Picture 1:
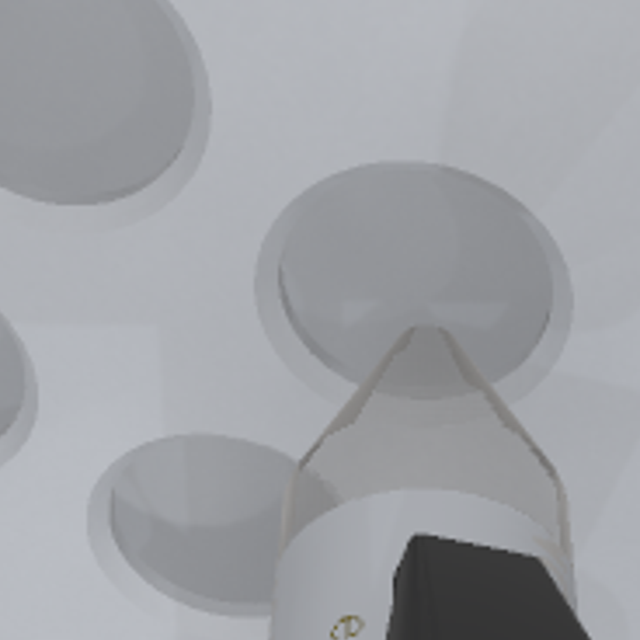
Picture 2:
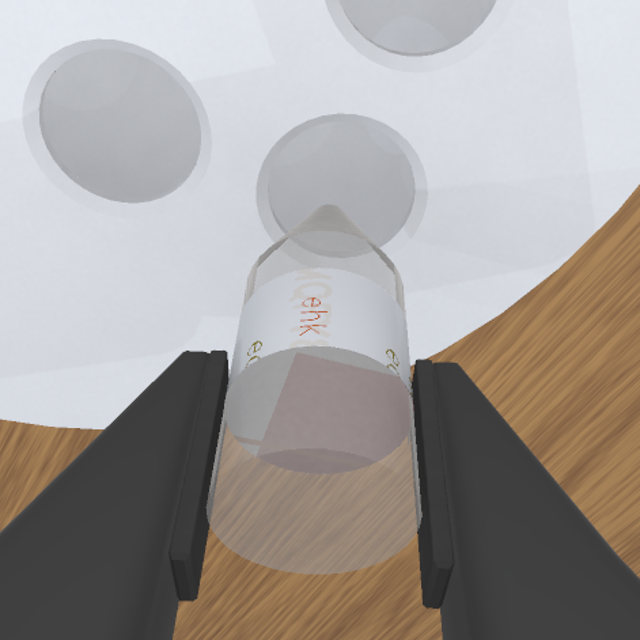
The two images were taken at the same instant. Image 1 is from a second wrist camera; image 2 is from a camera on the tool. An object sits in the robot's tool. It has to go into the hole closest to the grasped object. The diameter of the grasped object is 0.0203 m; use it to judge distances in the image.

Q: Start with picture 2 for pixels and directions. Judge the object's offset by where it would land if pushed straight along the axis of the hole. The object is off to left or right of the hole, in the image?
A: Left

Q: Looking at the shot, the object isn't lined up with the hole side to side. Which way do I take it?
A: Right

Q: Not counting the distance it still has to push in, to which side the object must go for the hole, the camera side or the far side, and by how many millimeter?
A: To the camera side, 2 mm.

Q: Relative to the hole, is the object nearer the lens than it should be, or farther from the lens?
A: Farther

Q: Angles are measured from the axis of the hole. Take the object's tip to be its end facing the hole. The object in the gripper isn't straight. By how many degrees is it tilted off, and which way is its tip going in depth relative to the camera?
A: 6.3°, tip toward the camera

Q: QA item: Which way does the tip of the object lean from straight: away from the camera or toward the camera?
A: The tip leans 6.3° toward the camera.

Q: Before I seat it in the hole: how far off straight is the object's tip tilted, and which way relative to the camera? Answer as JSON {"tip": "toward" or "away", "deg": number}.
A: {"tip": "toward", "deg": 6.3}

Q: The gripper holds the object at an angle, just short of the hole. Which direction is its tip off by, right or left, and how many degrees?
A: Right, 3.2 degrees

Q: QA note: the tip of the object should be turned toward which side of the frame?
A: Left

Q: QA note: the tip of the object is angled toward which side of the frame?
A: Right
